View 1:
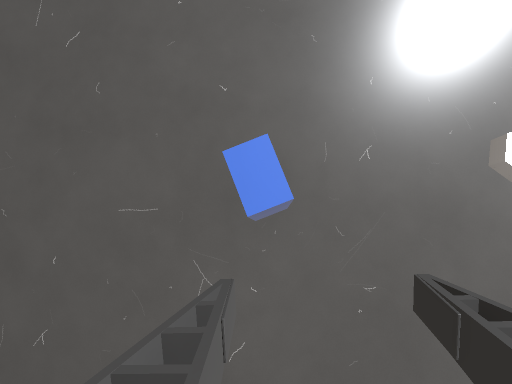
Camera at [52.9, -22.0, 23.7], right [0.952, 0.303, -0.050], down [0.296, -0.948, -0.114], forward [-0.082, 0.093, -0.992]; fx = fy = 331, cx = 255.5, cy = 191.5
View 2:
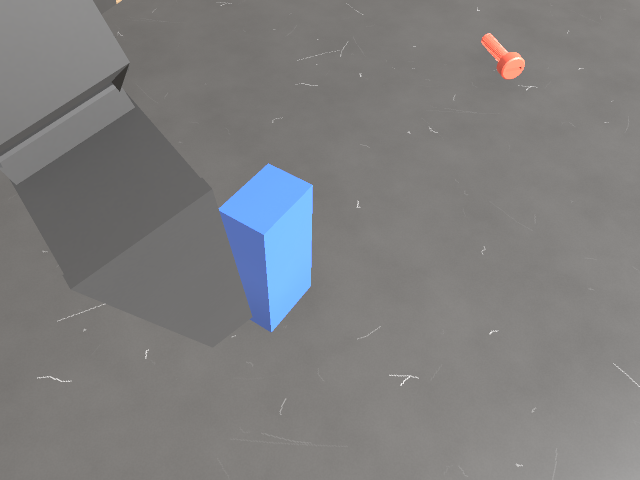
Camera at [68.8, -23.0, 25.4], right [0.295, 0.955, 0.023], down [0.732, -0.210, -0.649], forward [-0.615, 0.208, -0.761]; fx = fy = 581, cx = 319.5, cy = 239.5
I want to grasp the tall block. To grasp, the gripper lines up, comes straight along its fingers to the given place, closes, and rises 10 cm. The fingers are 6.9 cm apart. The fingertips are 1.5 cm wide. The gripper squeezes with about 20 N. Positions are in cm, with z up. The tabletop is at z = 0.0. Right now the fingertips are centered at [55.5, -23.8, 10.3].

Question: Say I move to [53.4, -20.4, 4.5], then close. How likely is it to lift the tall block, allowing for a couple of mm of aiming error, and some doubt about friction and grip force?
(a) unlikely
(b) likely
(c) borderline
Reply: c

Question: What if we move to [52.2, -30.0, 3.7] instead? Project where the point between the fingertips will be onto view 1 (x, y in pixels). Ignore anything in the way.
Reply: [219, 359]

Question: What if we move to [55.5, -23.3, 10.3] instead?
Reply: [327, 282]
